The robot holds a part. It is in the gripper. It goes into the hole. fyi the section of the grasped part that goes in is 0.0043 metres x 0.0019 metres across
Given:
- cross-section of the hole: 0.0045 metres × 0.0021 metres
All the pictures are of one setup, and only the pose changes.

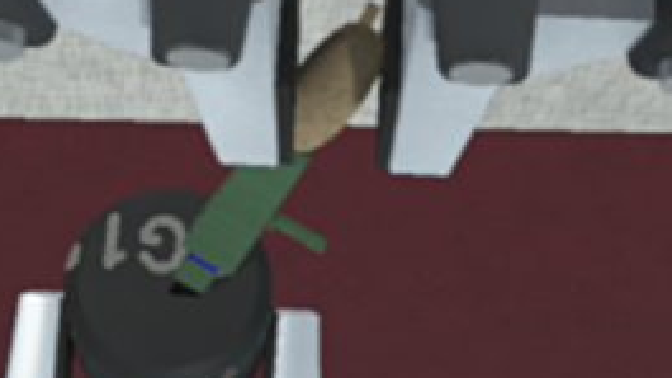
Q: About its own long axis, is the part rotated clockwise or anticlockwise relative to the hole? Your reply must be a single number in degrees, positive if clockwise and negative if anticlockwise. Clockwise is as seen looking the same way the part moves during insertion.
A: 23
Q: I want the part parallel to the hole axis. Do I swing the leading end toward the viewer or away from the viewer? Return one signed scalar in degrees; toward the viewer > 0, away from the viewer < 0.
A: 0
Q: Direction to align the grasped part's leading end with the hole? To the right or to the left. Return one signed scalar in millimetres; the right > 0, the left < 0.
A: -0.6
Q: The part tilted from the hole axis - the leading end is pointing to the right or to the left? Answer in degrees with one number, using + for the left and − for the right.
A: 13
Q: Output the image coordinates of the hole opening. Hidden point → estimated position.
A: (186, 288)

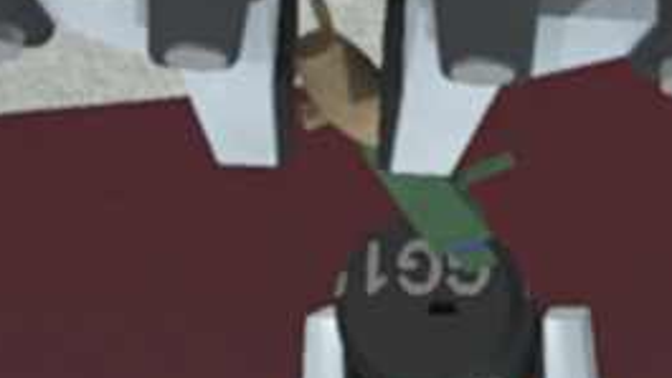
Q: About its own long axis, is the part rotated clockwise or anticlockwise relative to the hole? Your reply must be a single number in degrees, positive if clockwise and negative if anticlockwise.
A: -20
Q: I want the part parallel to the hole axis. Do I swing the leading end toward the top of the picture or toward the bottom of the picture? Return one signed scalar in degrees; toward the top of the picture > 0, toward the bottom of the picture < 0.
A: 2
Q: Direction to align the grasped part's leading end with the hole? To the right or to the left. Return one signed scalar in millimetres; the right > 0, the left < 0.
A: -9.2
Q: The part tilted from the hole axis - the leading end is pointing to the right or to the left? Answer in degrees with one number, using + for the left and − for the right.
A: -3
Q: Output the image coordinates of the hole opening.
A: (442, 307)

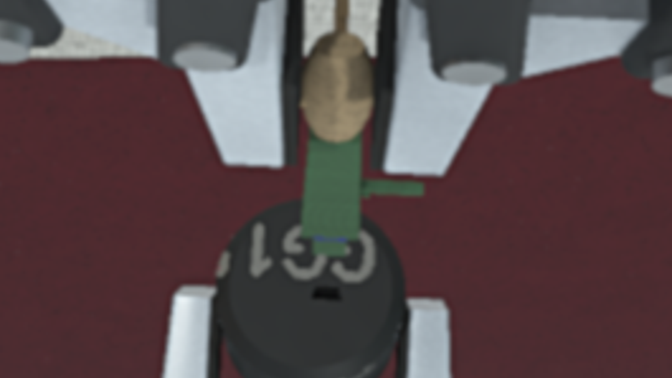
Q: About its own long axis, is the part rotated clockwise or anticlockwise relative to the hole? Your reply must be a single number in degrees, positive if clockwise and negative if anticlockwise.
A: 0
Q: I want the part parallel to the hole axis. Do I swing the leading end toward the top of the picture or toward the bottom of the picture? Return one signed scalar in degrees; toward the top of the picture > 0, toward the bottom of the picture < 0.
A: 0
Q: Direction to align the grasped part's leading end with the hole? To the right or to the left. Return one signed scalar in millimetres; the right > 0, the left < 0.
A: 0.0
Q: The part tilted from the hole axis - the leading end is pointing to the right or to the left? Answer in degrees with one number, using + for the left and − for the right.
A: 0
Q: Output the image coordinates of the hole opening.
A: (327, 292)
